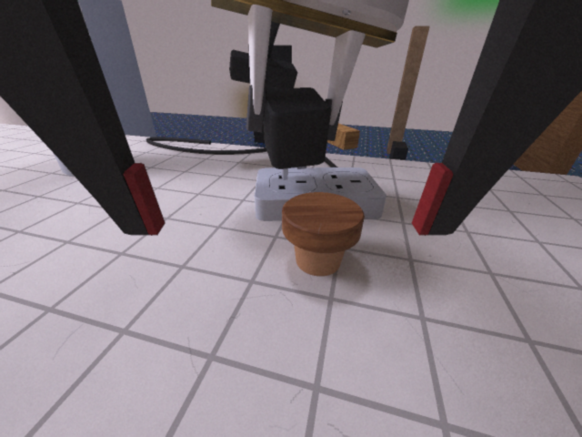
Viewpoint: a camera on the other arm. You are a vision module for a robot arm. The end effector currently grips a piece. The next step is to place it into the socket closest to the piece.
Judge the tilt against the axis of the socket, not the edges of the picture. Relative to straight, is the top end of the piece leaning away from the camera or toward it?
It leans 13 degrees toward the camera.

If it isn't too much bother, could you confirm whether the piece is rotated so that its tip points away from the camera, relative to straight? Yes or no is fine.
Yes

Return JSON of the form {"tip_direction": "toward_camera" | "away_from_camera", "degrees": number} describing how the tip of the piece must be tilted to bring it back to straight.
{"tip_direction": "toward_camera", "degrees": 13}

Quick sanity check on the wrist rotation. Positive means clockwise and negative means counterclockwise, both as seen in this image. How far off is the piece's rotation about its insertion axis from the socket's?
-10°
